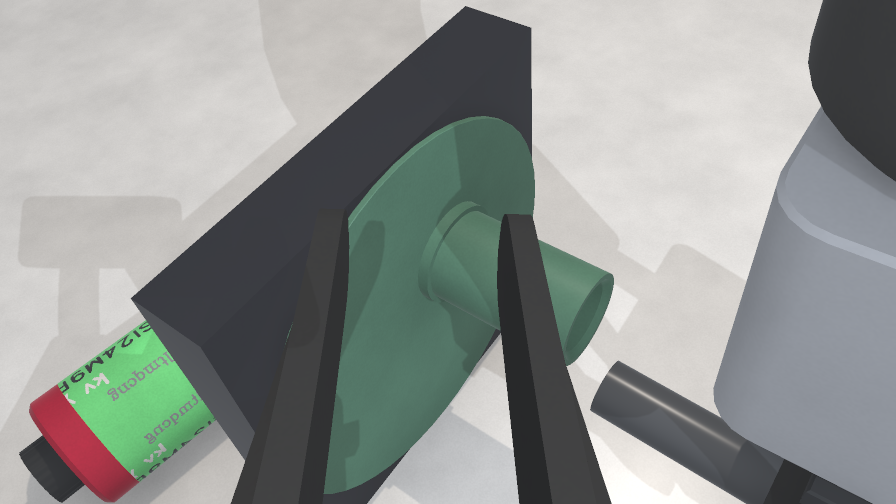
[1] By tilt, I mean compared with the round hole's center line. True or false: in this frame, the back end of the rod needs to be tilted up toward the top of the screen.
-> True
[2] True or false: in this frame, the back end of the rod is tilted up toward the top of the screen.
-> False
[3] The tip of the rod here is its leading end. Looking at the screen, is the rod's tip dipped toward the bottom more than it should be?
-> No
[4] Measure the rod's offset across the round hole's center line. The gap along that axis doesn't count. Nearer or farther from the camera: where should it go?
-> nearer
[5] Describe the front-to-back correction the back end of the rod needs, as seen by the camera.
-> Leaning toward the camera
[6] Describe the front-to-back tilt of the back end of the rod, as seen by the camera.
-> Leaning away from the camera
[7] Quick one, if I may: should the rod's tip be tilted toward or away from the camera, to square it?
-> Away
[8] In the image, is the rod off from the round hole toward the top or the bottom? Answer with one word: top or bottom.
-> bottom
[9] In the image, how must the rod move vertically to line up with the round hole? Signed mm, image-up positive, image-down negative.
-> +16.8 mm
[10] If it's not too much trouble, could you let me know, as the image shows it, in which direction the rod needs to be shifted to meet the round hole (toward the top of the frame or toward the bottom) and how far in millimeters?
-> Toward the top of the frame, 16.8 mm
